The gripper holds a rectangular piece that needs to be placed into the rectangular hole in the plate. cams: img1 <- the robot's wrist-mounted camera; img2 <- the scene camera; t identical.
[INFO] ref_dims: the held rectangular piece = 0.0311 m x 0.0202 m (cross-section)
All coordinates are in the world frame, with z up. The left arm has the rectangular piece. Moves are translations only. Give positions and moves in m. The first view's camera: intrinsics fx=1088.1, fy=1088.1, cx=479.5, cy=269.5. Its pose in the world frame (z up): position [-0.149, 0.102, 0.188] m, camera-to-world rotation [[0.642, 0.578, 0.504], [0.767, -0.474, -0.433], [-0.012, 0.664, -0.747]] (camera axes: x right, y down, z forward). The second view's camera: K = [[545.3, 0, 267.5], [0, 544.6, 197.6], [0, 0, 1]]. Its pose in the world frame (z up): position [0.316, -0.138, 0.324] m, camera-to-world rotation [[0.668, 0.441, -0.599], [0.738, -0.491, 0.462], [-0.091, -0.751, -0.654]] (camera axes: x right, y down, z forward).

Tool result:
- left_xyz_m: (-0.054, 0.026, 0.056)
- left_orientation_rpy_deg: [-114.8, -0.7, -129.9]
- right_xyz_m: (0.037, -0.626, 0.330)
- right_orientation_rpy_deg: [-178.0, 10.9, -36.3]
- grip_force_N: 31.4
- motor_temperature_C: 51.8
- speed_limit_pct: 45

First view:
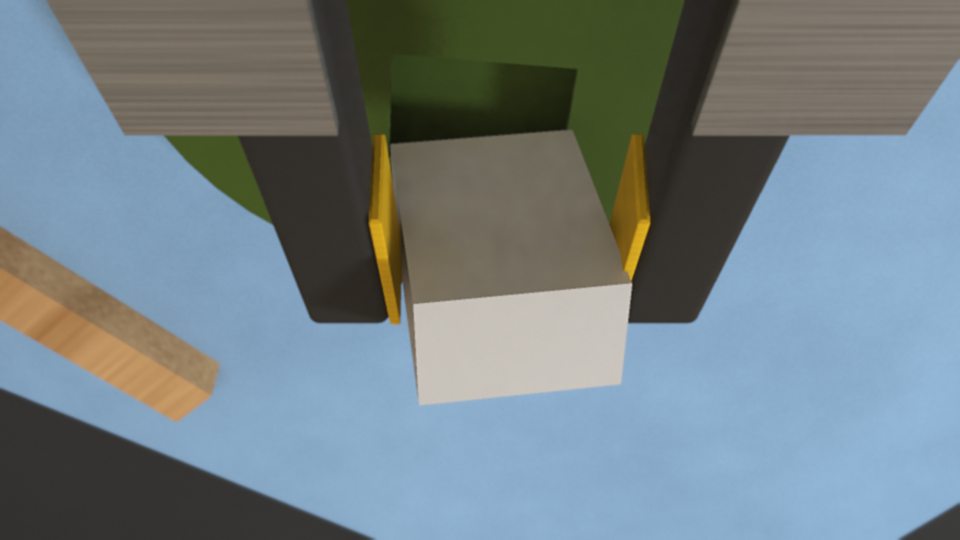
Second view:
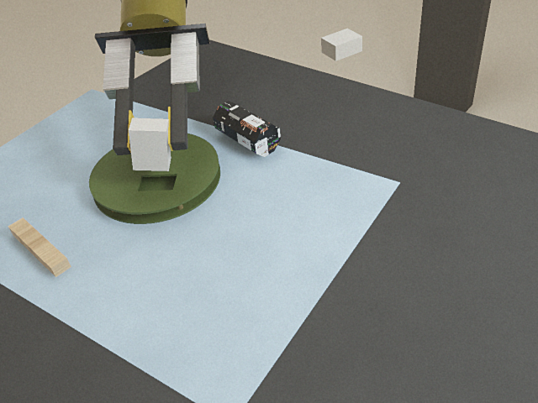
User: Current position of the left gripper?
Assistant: (-0.054, 0.026, 0.056)
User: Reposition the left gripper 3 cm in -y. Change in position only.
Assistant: (0.000, -0.030, 0.000)
